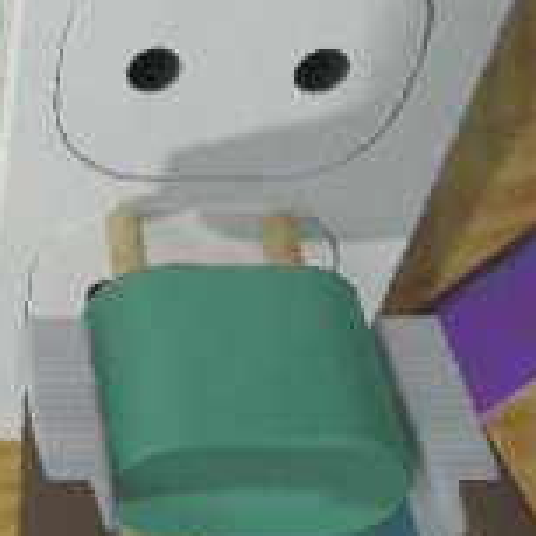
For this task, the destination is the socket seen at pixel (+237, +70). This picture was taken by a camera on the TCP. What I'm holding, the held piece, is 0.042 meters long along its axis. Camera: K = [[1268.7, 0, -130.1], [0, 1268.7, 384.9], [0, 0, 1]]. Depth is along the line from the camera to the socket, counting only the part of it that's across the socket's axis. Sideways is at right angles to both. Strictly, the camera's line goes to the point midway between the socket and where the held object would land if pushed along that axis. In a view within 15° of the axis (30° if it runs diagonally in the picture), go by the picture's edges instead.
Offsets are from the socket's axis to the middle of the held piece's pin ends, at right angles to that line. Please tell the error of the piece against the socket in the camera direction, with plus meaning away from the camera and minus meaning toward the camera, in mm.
+19.7 mm
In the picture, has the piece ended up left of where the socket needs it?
Yes
